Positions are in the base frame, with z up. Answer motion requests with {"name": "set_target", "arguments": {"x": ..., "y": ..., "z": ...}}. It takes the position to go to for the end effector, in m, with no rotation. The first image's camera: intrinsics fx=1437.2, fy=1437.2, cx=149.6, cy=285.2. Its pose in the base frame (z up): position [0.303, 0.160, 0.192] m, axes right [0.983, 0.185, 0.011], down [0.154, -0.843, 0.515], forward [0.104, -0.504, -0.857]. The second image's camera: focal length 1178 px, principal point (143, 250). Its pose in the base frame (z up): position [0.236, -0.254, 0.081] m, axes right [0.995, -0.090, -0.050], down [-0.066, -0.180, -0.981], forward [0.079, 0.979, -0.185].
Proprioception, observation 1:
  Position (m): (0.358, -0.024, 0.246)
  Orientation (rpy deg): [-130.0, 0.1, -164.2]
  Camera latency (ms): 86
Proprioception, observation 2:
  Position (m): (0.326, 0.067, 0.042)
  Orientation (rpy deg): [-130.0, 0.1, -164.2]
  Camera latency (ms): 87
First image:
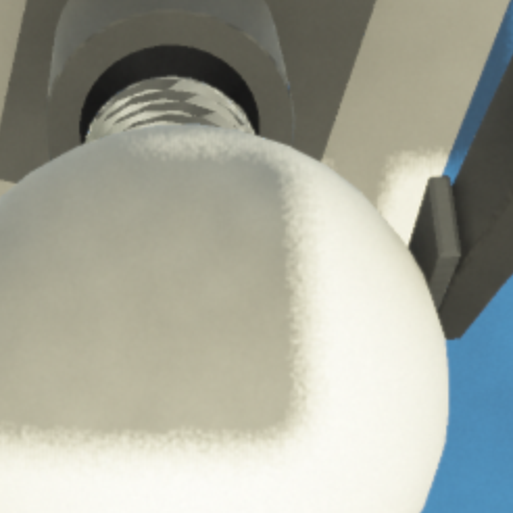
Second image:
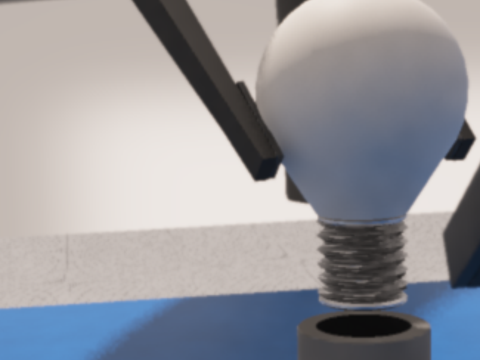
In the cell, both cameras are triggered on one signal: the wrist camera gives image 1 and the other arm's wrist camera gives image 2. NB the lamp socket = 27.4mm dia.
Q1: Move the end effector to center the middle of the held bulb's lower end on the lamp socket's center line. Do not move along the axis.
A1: {"name": "set_target", "arguments": {"x": 0.326, "y": 0.067, "z": 0.042}}

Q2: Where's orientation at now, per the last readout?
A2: [-130.0, 0.1, -164.2]

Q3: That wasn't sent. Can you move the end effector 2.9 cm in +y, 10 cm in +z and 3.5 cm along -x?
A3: {"name": "set_target", "arguments": {"x": 0.291, "y": 0.096, "z": 0.142}}

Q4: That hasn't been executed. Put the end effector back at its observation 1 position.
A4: {"name": "set_target", "arguments": {"x": 0.358, "y": -0.024, "z": 0.246}}
